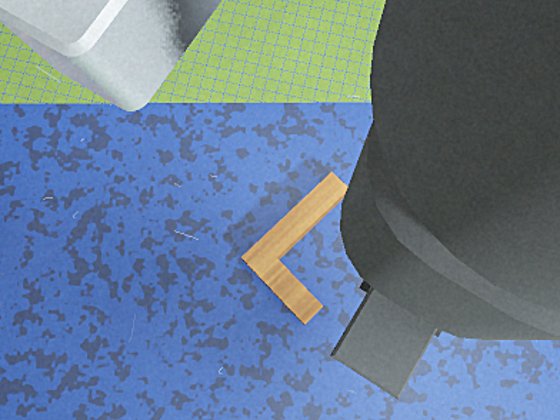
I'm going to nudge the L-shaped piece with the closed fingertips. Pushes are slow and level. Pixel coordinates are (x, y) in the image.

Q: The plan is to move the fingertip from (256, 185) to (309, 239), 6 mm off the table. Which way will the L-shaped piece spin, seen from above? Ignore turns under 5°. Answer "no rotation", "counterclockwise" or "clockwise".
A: clockwise
